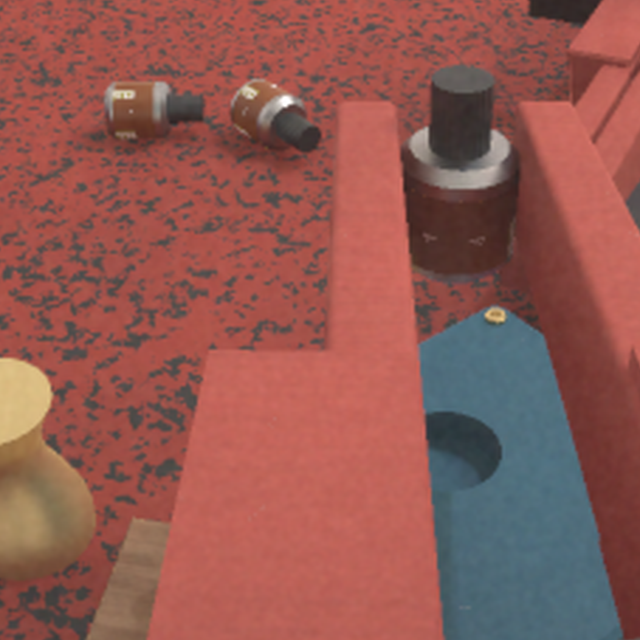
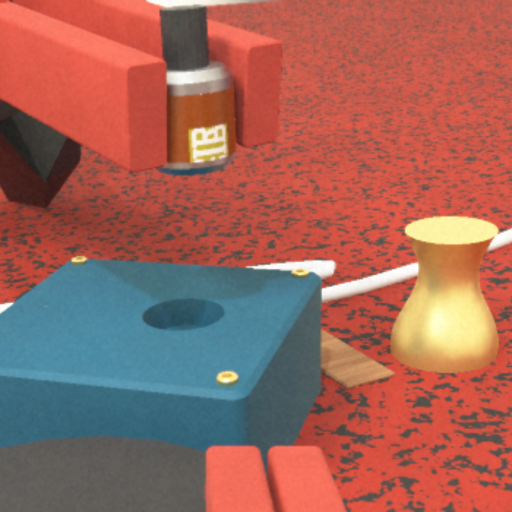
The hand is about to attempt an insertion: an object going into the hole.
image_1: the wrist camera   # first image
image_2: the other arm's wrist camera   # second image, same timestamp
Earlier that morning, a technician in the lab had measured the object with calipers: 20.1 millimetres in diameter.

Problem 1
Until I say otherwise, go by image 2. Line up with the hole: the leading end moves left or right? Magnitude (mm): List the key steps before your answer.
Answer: Leading end at (192, 166), hole at (183, 314)
Gap along the axis ≈ 39.1 mm
Pushed straight in, it lands at (202, 324)
Its miss has a component of 18.5 px right
Scale that way ≈ 3.98 px/mm
Offset = 18.5 / 3.98 = 4.6 mm
=> left, 4.6 mm

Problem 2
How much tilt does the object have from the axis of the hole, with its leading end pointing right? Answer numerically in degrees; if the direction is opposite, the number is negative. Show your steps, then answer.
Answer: Leading end at (192, 166)
30 mm back along its center line: (184, 26)
If it were straight, that would be at (184, 26)
The difference has a component of 0.0 px right
At about 4.68 px/mm, that's 0.0 / 4.68 = 0.0 mm
Its top leans asin(0.0 / 30) = 0° that way
=> 0

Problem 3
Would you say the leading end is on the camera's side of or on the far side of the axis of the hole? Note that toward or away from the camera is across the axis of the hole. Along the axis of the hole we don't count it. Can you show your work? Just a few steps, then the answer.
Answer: Image 2: leading end at (192, 166), hole at (183, 314)
Image 1: leading end at (453, 255), hole at (445, 450)
Let g be the gap along the axis, d the offset away from image 2's camera, and s the offset to the right in image 2
s ≈ 4.7 mm
In image 2 it looks 33.3 mm out along the axis: 0.93 g + 0.38 d = 33.3
In image 1 it looks 33.4 mm out along the axis: 0.69 g - 0.66 d + 0.3 s = 33.4
Solving: g = 39.0 mm, d = -7.7 mm
=> camera's side

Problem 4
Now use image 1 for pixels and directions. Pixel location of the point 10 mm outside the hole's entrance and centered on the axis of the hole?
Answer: (448, 412)

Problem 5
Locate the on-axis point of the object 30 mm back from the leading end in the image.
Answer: (462, 100)

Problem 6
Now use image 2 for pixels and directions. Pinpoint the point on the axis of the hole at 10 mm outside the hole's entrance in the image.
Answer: (180, 276)

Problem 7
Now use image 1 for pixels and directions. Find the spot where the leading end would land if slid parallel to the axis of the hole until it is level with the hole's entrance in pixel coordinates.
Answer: (442, 417)

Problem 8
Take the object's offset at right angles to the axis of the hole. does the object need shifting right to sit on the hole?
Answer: yes

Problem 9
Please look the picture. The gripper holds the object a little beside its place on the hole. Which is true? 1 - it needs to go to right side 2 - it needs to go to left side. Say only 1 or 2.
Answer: 1
